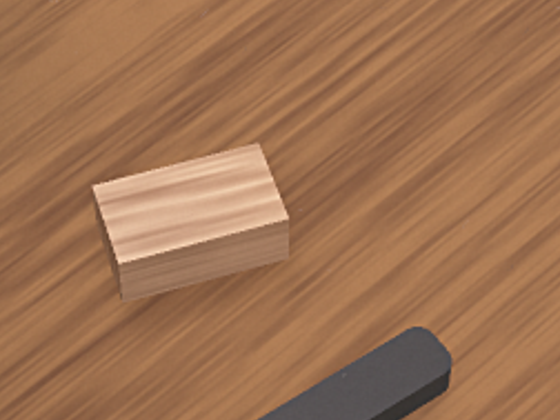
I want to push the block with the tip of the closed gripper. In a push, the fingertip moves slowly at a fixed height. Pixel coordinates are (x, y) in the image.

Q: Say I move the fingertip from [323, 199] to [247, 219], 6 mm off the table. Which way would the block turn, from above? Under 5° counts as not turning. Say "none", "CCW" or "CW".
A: none

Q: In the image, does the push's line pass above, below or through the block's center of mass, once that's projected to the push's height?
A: Through it

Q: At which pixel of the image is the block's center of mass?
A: [191, 222]

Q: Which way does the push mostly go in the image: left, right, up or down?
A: left
